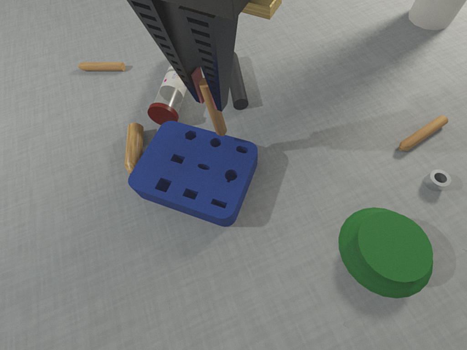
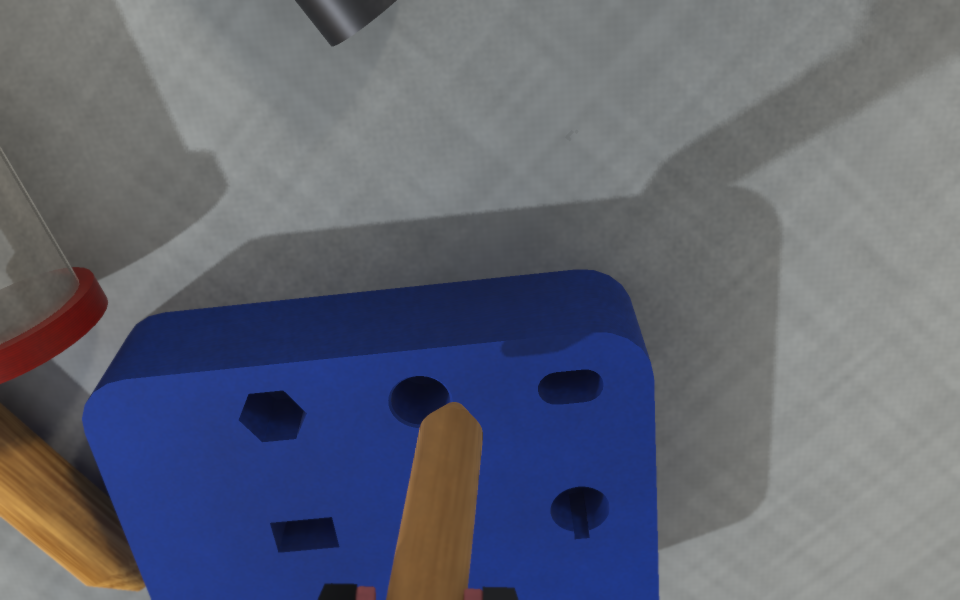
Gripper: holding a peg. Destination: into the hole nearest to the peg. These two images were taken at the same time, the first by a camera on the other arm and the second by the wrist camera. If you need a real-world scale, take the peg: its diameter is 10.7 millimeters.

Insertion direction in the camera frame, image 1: [0.06, 0.45, 0.89]
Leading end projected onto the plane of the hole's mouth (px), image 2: (455, 380)
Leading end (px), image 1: (222, 135)
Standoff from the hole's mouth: 9.4 mm
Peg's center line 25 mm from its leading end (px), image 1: (217, 117)
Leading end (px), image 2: (454, 410)
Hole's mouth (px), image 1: (215, 142)
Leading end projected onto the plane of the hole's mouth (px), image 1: (223, 140)
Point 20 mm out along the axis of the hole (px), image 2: (415, 472)
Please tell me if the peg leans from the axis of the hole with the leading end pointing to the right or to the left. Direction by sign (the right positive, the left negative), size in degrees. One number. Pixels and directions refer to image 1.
+5
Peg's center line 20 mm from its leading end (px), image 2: (442, 490)
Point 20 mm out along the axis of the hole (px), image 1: (212, 129)
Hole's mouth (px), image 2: (420, 402)
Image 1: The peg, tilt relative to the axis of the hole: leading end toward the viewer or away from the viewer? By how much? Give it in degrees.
1 degree toward
